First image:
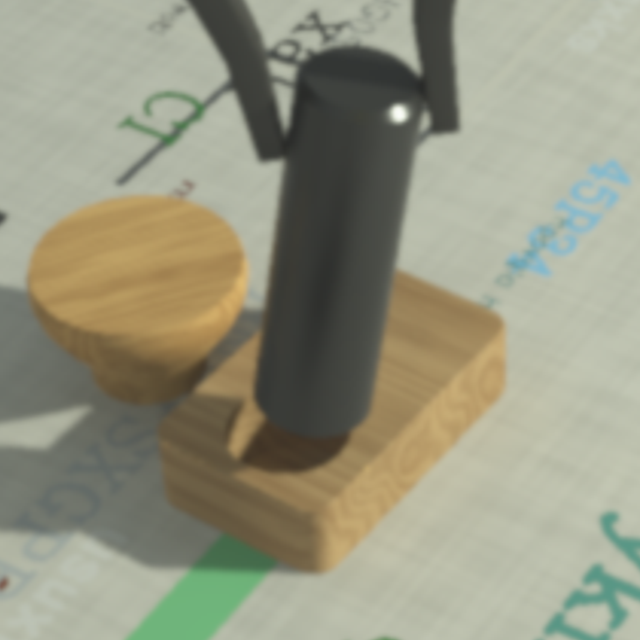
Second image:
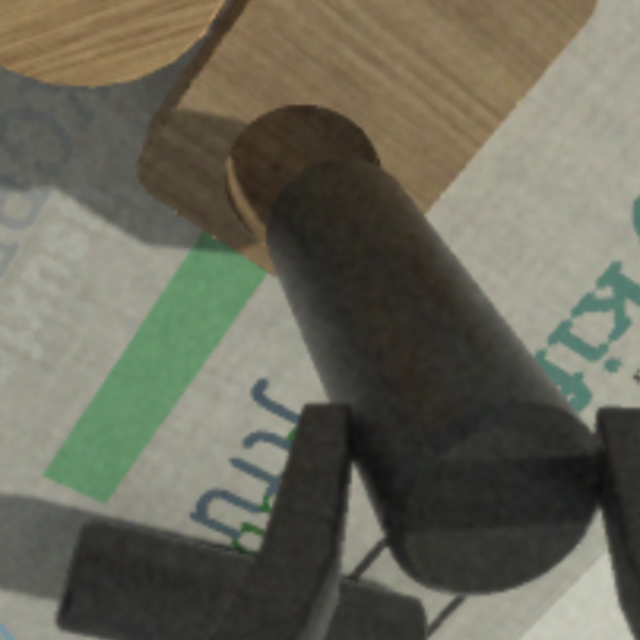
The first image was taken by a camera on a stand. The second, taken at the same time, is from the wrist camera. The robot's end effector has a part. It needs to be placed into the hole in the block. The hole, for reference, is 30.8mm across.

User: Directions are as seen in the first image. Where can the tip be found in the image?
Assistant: (311, 402)
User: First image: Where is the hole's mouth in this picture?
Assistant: (288, 429)
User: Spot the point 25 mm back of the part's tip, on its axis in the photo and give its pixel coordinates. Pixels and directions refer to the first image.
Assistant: (324, 321)
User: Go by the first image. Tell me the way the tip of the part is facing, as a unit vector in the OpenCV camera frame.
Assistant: [-0.16, 0.73, 0.67]
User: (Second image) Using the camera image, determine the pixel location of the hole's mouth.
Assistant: (304, 182)
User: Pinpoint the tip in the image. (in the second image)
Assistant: (339, 229)
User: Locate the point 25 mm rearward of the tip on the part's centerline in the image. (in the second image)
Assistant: (370, 283)
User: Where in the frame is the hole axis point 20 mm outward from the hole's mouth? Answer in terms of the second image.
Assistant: (306, 223)
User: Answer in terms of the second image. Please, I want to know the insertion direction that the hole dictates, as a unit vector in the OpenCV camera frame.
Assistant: [-0.12, -0.55, 0.83]
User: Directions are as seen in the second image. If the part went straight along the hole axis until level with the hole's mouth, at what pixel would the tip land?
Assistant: (336, 203)
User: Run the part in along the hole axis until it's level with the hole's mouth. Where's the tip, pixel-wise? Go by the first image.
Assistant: (314, 441)
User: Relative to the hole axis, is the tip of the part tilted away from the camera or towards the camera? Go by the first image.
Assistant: towards
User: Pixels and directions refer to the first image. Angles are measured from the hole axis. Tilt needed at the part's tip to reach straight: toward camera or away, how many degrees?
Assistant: Away, 2°
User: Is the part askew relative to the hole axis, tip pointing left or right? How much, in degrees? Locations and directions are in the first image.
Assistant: left, 10 degrees
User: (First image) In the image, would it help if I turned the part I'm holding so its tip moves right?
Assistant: Yes
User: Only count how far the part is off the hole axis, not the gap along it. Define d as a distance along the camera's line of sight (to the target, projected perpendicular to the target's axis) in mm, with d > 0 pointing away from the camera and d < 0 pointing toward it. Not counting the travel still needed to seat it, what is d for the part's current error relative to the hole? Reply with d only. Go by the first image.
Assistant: -4.7
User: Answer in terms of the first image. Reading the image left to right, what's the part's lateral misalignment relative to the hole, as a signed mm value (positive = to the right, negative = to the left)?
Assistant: +6.0 mm
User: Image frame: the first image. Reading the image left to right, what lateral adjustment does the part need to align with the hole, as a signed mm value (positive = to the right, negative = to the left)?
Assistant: -6.0 mm
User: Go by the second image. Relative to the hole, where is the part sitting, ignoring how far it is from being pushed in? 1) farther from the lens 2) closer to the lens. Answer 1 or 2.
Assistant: 1
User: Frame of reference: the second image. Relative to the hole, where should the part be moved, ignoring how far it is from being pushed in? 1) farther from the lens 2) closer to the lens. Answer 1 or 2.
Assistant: 2
